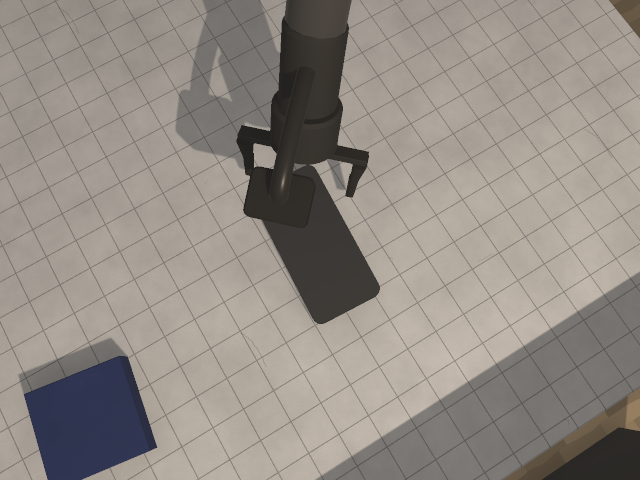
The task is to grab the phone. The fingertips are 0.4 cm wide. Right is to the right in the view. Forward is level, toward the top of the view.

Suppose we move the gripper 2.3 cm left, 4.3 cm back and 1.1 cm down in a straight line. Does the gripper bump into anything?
Yes
